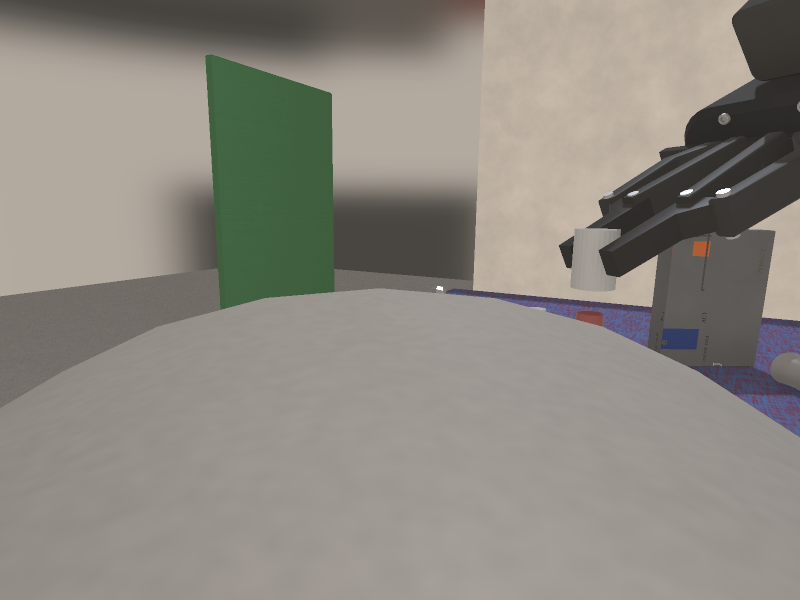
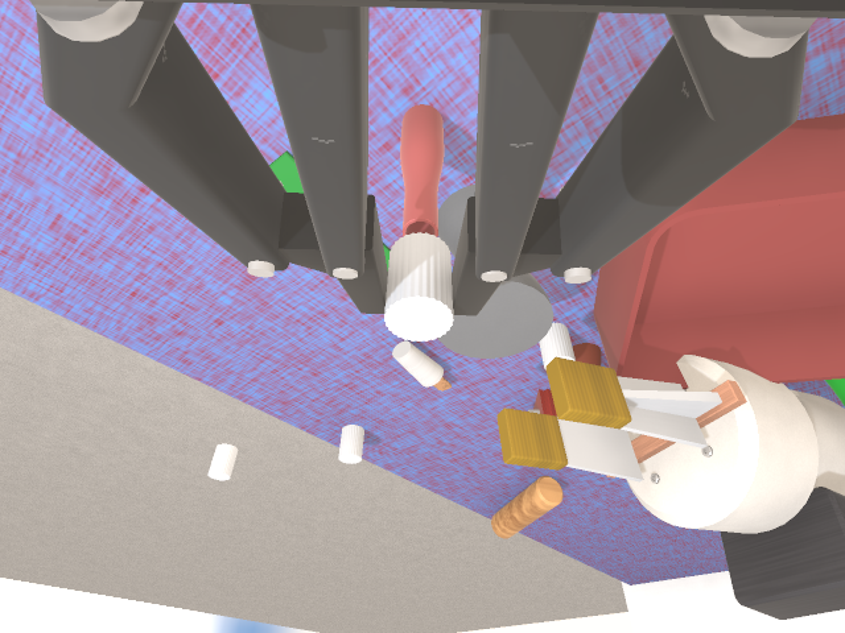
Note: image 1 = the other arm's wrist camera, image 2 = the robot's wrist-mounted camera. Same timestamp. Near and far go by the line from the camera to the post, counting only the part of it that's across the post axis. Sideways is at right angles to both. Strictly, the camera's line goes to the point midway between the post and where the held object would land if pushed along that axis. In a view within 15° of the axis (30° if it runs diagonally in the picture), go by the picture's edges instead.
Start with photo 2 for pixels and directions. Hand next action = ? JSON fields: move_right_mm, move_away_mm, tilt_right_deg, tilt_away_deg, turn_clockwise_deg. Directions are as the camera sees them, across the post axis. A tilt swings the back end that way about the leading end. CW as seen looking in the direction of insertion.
{"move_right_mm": -0.1, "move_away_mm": 0.0, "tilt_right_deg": 0, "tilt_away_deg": 0, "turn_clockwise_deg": 0}
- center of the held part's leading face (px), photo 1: [592, 288]
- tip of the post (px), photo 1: [590, 312]
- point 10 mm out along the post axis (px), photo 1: [592, 288]
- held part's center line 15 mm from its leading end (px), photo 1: [595, 250]
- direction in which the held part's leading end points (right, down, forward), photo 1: [-0.01, 0.98, 0.20]
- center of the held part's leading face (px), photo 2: [420, 256]
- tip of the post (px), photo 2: [420, 233]
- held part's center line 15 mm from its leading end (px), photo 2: [419, 295]
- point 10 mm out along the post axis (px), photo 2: [419, 256]
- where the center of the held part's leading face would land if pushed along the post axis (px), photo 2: [420, 233]
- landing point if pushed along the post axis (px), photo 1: [590, 312]
